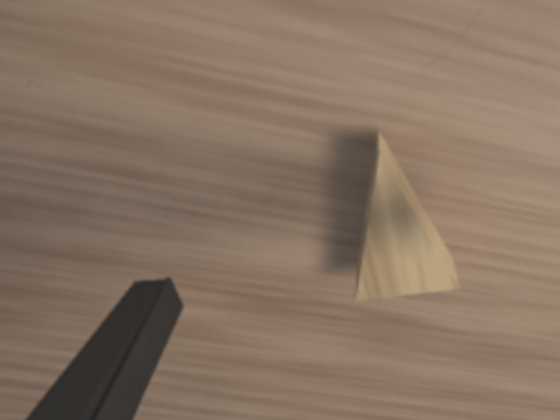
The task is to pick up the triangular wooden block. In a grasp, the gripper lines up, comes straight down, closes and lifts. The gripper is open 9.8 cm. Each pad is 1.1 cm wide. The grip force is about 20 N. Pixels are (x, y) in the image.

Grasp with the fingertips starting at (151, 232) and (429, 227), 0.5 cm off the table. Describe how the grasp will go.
A finger hits the triangular wooden block on the way in.
